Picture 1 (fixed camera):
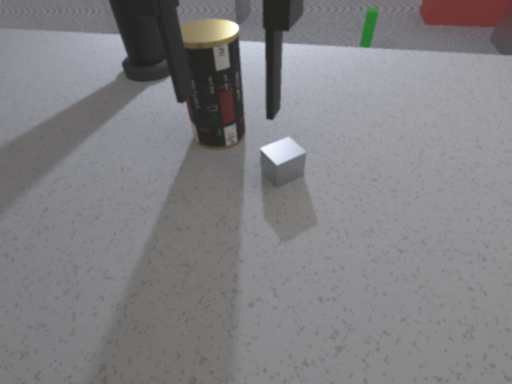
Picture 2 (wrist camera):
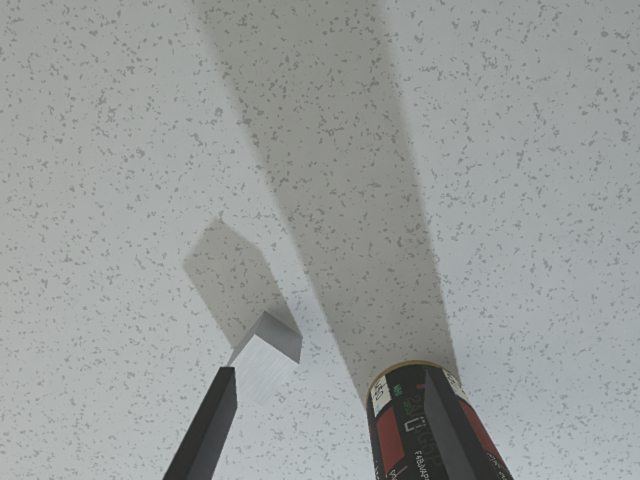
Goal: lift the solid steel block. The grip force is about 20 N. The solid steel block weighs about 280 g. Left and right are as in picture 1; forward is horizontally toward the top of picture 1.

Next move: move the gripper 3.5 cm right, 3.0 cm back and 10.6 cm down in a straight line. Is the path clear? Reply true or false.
false
